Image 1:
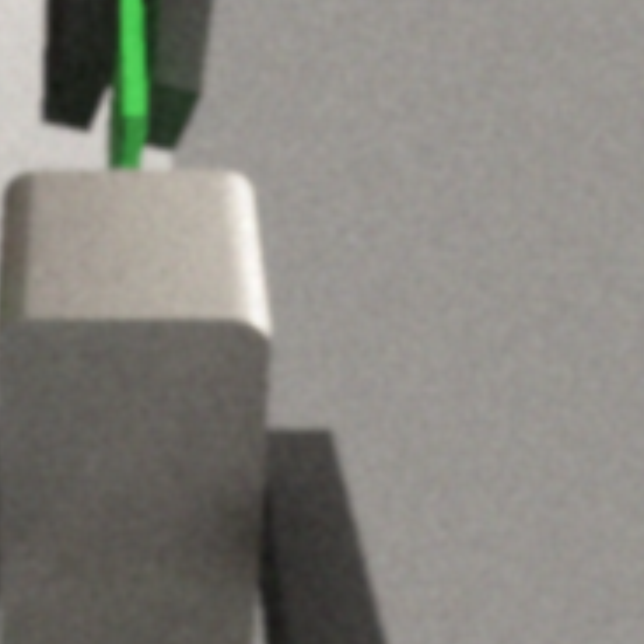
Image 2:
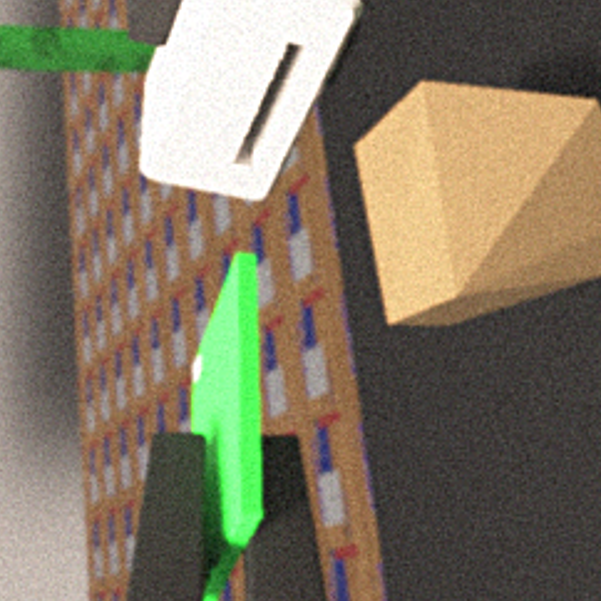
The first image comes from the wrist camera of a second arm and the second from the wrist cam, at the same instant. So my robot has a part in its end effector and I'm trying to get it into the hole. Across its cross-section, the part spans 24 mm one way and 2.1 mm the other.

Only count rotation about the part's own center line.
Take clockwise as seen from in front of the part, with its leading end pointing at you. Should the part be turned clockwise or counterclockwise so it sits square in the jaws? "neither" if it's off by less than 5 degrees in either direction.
Clockwise
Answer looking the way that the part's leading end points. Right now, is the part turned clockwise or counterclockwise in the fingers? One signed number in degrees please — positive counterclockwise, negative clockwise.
-11.8
